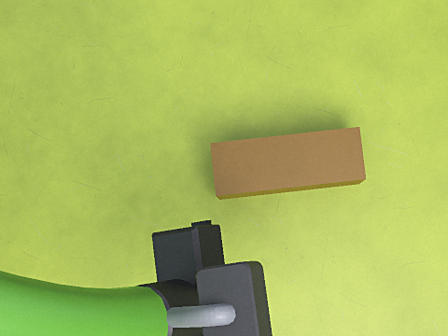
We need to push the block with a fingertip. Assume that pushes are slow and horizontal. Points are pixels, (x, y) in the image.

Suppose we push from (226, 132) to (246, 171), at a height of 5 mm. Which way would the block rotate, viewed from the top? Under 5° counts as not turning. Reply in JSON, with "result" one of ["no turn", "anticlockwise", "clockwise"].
{"result": "anticlockwise"}

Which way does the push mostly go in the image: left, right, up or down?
down
